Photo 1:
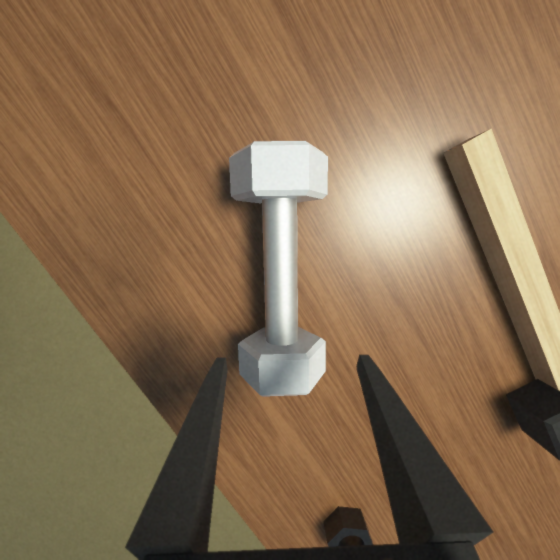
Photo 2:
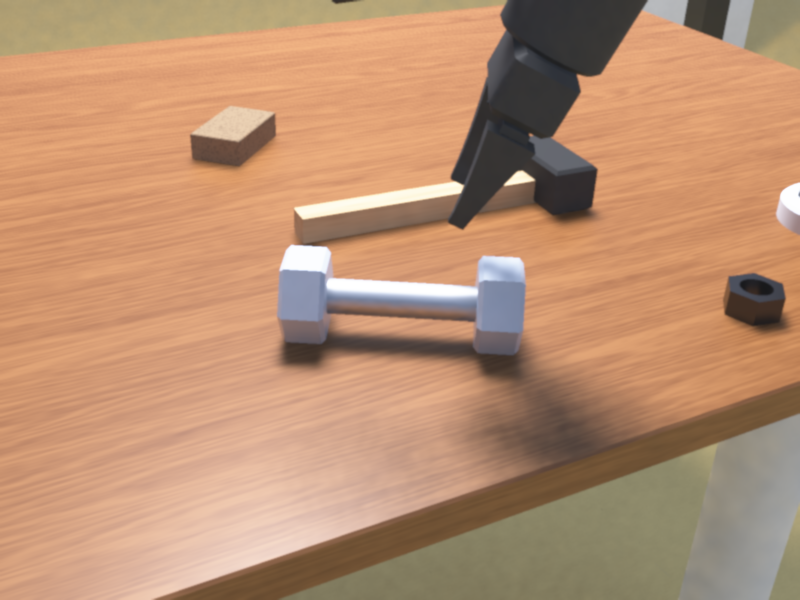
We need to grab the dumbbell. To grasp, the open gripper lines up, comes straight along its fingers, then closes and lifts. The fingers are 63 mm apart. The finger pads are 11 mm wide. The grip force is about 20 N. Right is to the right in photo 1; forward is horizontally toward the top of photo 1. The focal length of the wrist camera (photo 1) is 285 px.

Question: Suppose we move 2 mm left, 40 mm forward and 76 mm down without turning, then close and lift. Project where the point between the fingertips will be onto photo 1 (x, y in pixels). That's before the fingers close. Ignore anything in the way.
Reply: (281, 260)

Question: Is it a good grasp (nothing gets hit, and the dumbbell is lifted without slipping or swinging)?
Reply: Yes

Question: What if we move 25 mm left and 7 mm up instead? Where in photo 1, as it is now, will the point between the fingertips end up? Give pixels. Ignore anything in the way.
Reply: (239, 370)

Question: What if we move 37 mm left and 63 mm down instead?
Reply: (232, 320)
